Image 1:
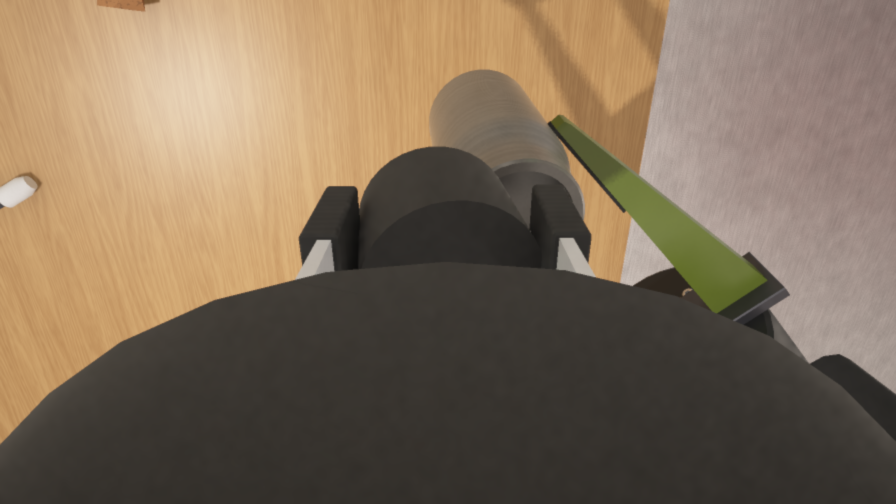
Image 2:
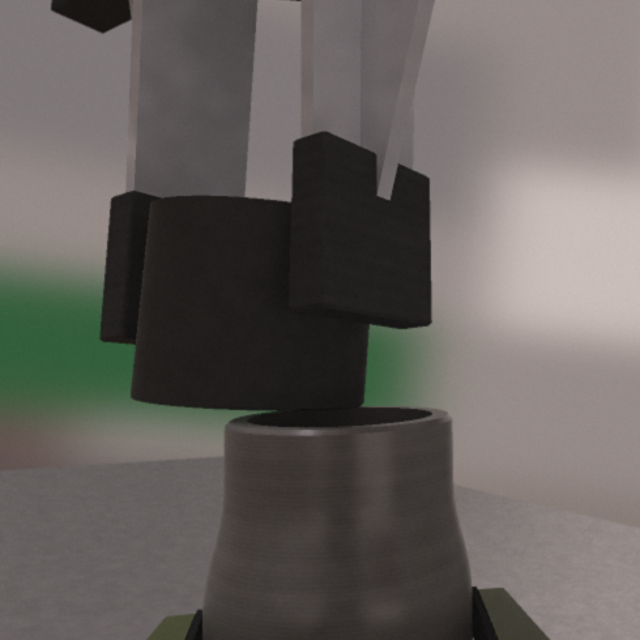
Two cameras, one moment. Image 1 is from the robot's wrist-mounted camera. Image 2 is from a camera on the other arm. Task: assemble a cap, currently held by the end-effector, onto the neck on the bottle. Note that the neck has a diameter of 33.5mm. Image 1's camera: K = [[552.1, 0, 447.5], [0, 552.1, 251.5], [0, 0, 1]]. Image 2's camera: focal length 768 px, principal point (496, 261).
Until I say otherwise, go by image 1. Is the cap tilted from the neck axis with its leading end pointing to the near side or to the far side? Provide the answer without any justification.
Far side
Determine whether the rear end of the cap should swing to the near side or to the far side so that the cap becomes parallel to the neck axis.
Far side
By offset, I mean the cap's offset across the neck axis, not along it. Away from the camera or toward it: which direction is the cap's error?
Toward the camera.
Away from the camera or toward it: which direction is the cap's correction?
Away from the camera.
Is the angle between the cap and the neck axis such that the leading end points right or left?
Left
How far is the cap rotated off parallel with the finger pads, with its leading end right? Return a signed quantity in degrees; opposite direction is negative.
-8
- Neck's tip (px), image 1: (521, 220)
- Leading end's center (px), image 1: (434, 218)
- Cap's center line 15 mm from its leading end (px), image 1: (442, 247)
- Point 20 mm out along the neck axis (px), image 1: (539, 263)
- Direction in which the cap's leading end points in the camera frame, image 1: [-0.14, -0.48, 0.86]
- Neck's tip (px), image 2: (341, 416)
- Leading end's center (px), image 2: (251, 400)
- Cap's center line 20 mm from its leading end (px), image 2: (262, 282)
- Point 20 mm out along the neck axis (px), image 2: (341, 284)
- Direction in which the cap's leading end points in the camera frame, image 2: [-0.05, 0.99, -0.11]
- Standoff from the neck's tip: 1.5 mm
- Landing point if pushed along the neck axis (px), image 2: (251, 409)
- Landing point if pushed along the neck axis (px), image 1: (433, 215)
